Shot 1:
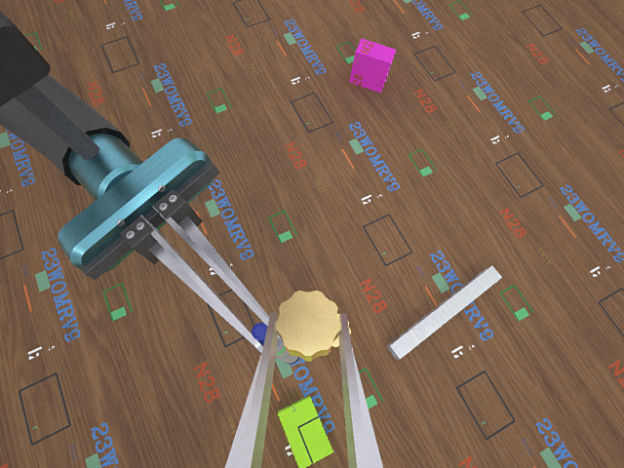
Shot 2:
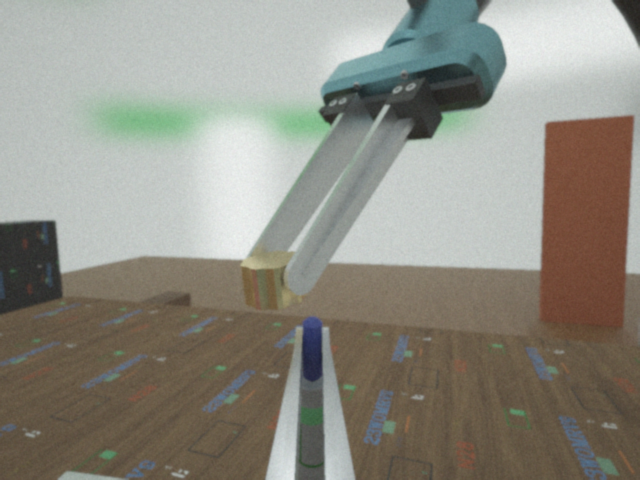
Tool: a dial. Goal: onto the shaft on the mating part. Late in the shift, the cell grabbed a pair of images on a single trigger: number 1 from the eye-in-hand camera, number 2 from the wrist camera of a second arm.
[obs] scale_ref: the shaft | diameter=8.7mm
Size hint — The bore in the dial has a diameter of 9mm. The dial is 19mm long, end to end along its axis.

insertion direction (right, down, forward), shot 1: [0.09, 0.41, 0.91]
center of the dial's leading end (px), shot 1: (308, 329)
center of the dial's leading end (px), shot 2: (276, 297)
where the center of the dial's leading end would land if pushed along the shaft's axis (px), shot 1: (308, 330)
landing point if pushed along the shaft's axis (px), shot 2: (276, 300)
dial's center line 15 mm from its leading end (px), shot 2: (272, 268)
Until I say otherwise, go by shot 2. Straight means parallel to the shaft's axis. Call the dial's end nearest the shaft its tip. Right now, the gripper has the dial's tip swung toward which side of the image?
Right
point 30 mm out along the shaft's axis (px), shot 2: (312, 252)
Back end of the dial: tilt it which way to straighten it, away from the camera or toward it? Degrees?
Toward the camera, 2°
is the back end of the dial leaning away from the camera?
yes
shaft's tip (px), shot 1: (259, 330)
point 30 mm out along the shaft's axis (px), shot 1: (244, 319)
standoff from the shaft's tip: 2 mm
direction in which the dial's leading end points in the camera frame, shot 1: [0.01, 0.45, 0.89]
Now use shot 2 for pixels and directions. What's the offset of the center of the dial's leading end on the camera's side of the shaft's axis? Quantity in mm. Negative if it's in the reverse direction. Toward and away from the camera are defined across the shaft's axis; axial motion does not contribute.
-19
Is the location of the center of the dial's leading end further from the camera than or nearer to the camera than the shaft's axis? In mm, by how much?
further, 19 mm
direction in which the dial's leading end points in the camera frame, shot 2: [0.09, 0.97, 0.21]
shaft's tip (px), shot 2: (312, 318)
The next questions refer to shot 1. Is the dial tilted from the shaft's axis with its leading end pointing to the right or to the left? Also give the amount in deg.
left, 5°
